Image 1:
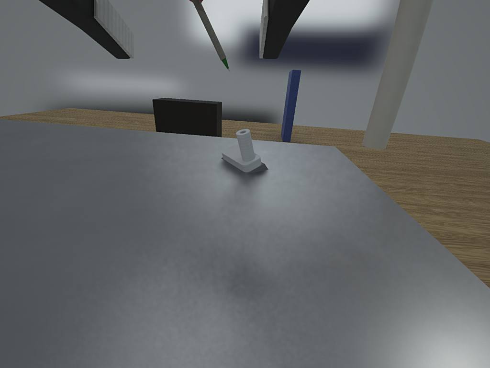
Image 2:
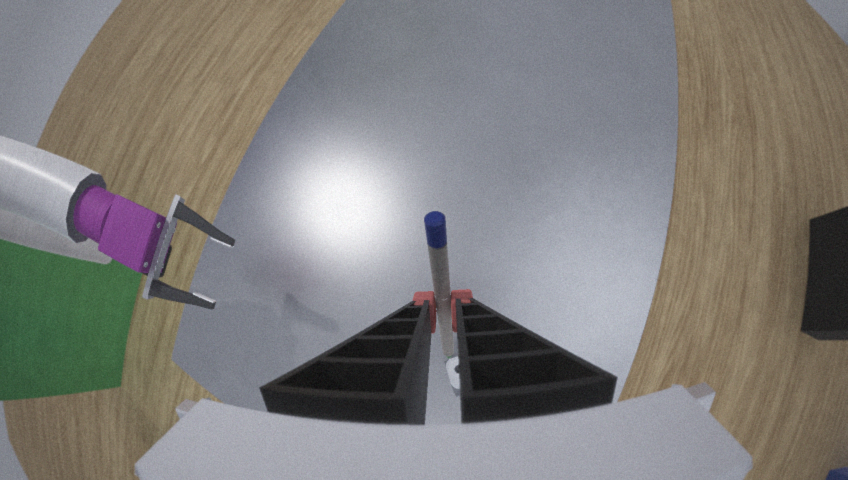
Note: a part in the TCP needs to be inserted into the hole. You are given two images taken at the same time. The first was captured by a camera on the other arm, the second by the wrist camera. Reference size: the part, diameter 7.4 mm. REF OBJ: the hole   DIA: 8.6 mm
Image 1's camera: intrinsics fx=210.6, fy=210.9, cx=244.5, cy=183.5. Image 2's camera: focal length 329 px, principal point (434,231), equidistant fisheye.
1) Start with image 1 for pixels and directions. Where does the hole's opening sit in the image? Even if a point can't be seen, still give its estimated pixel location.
(242,131)

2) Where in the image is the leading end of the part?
(229,71)

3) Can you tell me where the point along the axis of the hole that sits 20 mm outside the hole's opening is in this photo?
(239,118)

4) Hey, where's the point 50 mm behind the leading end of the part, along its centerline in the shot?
(207,24)

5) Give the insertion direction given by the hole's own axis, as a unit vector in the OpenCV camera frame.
[0.20, 0.79, 0.57]

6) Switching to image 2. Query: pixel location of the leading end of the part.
(449,359)

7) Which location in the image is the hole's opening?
(459,368)

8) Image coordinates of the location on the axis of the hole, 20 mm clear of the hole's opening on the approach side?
(457,366)

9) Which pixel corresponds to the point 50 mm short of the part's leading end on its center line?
(445,327)

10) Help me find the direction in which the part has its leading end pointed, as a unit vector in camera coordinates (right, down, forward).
[0.07, 0.68, 0.73]

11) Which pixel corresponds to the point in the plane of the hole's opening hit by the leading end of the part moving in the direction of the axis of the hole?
(459,368)

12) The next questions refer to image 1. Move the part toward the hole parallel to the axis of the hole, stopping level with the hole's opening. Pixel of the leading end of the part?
(242,131)

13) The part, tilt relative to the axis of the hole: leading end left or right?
right

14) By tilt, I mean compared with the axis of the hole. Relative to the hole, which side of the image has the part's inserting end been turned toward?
Right

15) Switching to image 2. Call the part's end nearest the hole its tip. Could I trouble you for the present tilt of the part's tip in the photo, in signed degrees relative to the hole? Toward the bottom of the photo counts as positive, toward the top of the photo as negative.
+14°
